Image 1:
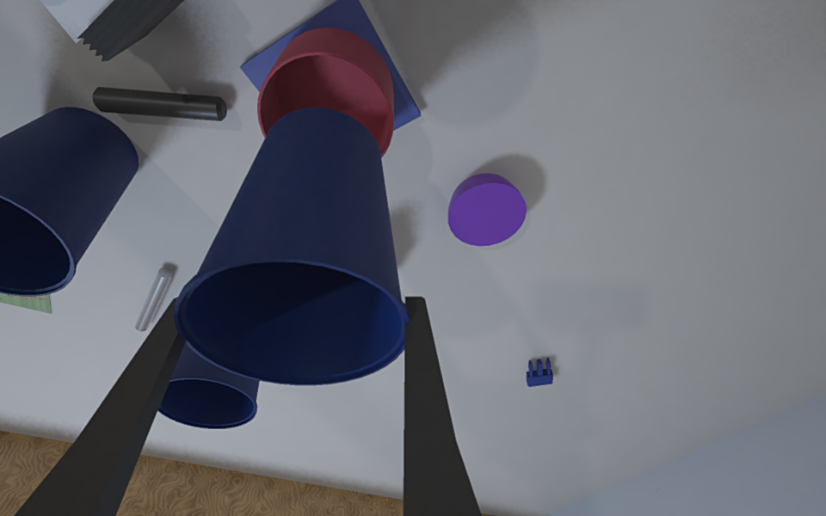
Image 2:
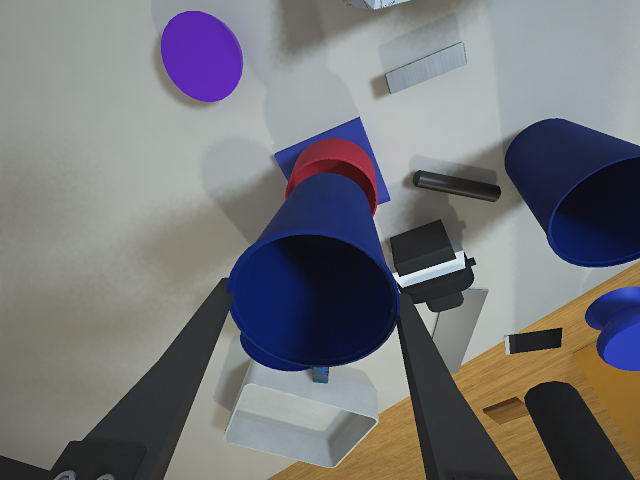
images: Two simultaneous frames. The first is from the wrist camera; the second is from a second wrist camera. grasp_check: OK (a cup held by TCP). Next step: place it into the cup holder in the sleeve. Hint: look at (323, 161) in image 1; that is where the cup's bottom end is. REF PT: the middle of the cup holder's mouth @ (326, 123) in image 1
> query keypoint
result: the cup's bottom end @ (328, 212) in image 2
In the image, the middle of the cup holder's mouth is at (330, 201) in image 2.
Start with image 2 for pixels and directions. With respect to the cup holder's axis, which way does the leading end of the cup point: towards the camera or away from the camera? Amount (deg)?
away, 5 degrees
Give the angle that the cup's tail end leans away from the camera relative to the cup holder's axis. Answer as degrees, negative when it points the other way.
-5
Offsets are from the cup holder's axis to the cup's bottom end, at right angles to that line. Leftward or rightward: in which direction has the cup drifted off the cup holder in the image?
Leftward
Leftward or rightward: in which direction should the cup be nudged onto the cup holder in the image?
Rightward
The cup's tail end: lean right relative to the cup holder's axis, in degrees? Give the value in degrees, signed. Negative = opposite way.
-1
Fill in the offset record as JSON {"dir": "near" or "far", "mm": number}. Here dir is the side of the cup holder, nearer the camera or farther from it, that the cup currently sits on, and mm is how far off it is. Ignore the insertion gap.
{"dir": "near", "mm": 6}
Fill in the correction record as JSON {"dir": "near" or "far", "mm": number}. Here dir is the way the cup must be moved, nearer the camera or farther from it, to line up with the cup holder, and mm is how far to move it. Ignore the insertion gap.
{"dir": "far", "mm": 6}
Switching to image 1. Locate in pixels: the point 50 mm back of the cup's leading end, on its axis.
(310, 248)
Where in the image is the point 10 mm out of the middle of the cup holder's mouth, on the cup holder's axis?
(323, 133)
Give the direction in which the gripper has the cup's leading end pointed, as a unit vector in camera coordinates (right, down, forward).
[-0.05, -0.74, 0.68]
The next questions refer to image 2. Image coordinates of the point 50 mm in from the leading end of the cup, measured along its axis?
(320, 258)
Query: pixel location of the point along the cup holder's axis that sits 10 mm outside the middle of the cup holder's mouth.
(330, 209)
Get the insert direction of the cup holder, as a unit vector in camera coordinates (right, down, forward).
[0.08, -0.57, 0.82]
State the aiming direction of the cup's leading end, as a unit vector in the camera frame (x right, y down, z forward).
[0.09, -0.49, 0.87]
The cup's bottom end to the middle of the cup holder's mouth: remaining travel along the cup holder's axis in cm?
2.5 cm
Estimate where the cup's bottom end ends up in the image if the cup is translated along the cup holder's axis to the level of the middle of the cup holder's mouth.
(330, 193)
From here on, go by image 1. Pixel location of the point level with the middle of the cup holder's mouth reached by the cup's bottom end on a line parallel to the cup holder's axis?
(329, 134)
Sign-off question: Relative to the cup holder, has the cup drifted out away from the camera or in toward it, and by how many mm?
Out away from the camera, 5 mm
